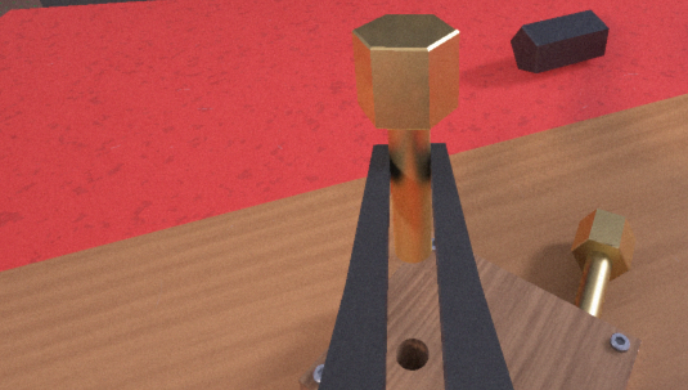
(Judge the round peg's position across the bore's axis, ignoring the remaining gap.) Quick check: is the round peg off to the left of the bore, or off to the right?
It's off to the right.

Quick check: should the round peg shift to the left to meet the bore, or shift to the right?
It should shift to the left.

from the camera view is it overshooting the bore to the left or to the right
to the right

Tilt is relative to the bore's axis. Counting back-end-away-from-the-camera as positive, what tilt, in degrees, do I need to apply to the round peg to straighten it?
-4 degrees

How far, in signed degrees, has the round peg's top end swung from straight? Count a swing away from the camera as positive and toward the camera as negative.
+4°

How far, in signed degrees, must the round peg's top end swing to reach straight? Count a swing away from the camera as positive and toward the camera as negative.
-4°

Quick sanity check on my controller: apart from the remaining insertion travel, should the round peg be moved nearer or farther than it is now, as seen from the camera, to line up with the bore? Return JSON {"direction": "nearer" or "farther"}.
{"direction": "nearer"}
